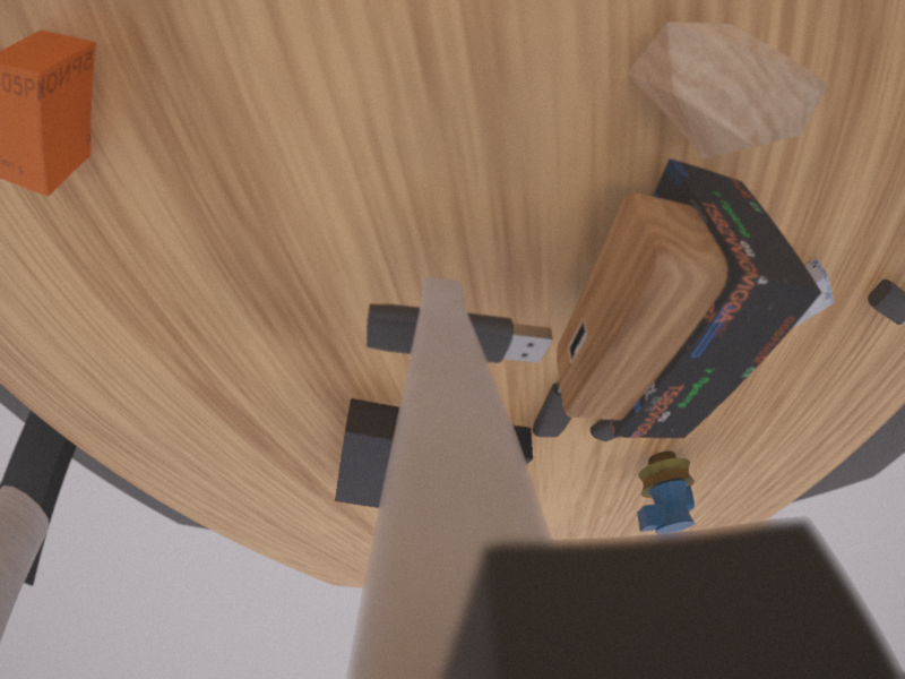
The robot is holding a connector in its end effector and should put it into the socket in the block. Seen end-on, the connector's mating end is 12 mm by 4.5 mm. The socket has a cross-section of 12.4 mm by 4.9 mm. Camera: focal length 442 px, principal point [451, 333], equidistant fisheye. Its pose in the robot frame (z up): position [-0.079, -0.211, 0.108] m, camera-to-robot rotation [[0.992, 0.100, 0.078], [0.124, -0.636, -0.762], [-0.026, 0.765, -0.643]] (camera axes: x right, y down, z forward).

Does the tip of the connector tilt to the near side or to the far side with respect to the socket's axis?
far side
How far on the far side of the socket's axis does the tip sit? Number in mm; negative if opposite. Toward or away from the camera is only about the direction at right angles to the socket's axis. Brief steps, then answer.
Tip at [545, 345], socket at [577, 341]
Gap along the axis ≈ 8.8 mm
Pushed straight in, it lands at [573, 348]
Its miss has a component of 3.2 px to the far side
Scale that way ≈ 1.19 px/mm
Offset = 3.2 / 1.19 = 2.7 mm
Final answer: 2.7
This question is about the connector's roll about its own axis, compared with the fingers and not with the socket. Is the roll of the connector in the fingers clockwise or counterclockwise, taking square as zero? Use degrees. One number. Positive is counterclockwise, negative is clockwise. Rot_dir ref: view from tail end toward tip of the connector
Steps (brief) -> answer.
Across its tip, its midline runs from [544, 339] to [546, 352]
Square in the fingers, that would run from [543, 342] to [547, 349]
So it's rolled about 28° clockwise
Final answer: -28
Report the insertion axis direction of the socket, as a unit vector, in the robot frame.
[1.00, 0.00, 0.00]
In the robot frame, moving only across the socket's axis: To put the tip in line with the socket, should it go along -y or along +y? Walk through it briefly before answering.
Move toward the bottom of the picture ≈ -2.2 mm, along [0.00, -0.65, 0.76]
Move to the far side ≈ -2.7 mm, along [0.00, -0.76, -0.65]
y: -2.2 × -0.65 + -2.7 × -0.76 = 3.5 mm
Final answer: +y
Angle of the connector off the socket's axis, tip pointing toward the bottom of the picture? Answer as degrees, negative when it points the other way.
1
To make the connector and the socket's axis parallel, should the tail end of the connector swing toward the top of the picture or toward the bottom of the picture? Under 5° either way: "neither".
neither
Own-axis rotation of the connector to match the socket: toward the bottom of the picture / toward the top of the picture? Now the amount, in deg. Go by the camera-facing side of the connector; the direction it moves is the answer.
up, 4°
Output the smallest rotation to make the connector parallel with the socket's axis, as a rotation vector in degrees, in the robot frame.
[0, -1, 3]
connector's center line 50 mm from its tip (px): [371, 326]
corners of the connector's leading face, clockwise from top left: [551, 327], [553, 340], [539, 363], [538, 350]
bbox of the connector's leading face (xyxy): [538, 327, 553, 363]
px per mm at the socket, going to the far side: 1.2
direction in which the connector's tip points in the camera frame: [0.99, 0.11, 0.13]
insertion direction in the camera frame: [0.99, 0.10, 0.08]
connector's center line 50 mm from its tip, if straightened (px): [371, 328]
